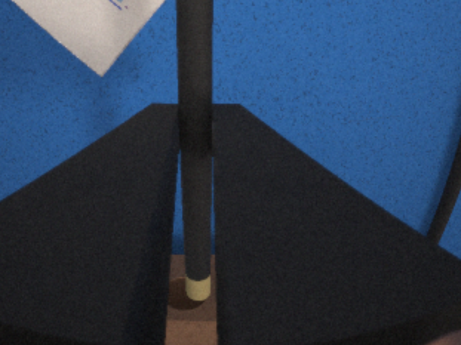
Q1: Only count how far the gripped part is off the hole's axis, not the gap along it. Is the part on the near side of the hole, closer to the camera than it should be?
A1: Yes

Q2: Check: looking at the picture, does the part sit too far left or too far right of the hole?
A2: Too far right
